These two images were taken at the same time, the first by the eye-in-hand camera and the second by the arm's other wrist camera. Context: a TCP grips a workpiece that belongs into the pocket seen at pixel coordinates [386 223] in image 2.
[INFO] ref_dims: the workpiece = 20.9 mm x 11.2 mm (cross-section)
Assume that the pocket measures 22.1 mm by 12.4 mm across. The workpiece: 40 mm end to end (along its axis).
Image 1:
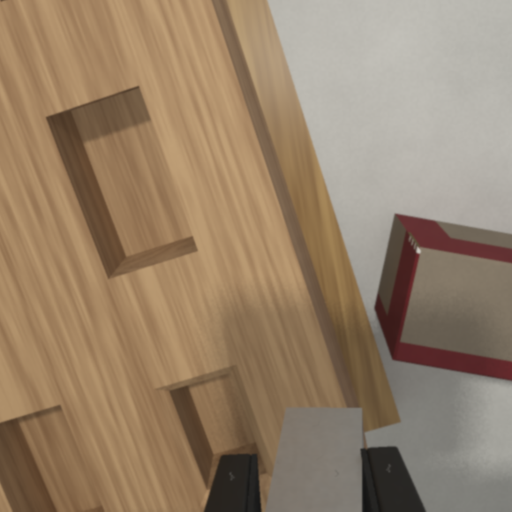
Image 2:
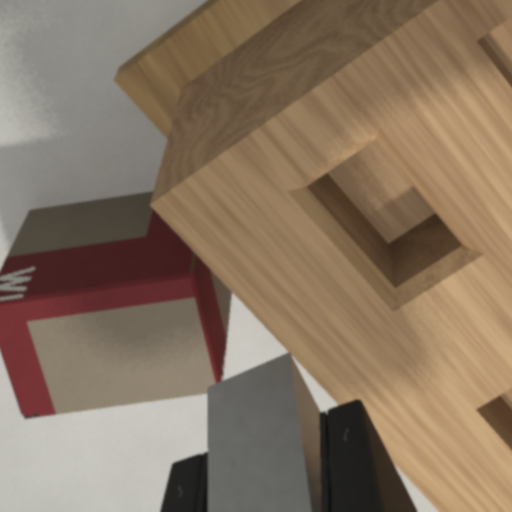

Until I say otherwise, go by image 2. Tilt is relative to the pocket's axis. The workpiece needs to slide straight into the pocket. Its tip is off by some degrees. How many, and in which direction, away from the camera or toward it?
4 degrees, away from the camera.

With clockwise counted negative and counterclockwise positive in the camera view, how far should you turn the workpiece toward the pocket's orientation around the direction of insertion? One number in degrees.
+14°

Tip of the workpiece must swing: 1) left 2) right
2

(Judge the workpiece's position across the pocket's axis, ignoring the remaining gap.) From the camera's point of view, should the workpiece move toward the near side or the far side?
Toward the near side.

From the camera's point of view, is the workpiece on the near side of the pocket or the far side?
The far side.

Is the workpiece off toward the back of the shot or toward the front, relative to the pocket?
Toward the back

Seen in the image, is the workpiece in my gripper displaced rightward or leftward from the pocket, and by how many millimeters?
Leftward, 16 mm
